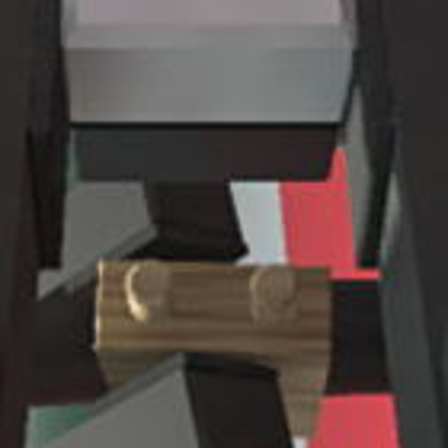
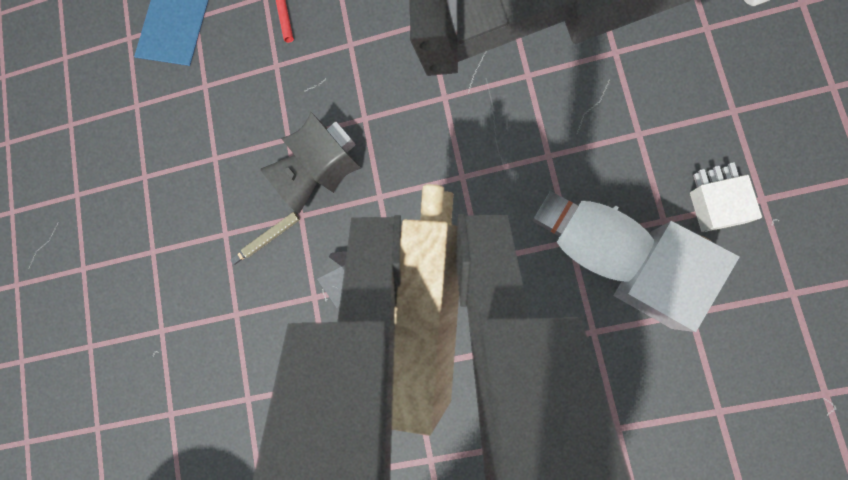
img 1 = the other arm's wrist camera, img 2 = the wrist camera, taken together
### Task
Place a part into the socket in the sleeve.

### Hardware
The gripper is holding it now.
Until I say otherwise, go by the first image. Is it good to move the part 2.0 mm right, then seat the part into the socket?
No. That move goes the wrong way. Tilt the part's tail end 2° left and 6° to the near side, pivoting on its tip. Roll it 2° clockwise, as seen from its tail end. Move the part 2.0 mm left. Then push it straight in.
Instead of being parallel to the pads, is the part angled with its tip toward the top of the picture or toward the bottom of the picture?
Down
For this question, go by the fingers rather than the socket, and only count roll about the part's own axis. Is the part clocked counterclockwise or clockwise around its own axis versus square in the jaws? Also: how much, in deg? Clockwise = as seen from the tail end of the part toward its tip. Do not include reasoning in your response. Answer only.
Counterclockwise, 14°
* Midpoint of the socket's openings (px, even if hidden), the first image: [203, 137]
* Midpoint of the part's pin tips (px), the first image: [212, 283]
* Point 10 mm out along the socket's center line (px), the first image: [201, 174]
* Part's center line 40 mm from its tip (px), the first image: [217, 352]
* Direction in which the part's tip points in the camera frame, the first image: [-0.04, -0.39, -0.92]
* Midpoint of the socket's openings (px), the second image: [435, 57]
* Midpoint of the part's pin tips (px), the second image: [439, 189]
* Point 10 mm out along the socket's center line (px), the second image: [436, 86]
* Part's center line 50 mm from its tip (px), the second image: [428, 336]
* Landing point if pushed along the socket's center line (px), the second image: [436, 60]
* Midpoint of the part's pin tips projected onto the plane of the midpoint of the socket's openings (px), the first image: [220, 136]
